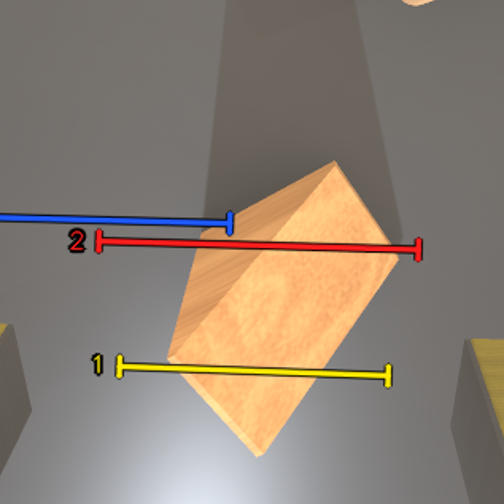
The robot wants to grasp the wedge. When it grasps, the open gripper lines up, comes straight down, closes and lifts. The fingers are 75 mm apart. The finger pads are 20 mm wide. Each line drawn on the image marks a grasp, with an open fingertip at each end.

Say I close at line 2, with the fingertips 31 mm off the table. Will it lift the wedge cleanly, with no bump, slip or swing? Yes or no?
No
